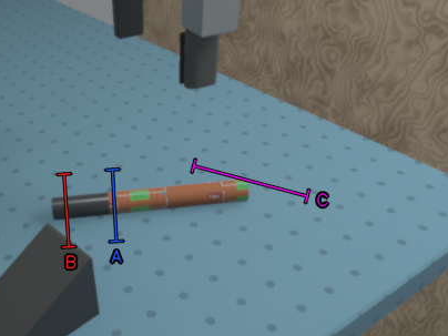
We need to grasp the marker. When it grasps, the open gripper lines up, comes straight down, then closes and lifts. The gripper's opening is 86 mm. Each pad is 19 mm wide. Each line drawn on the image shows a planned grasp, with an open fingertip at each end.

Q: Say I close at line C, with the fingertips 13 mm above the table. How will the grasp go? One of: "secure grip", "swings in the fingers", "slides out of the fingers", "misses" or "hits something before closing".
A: slides out of the fingers
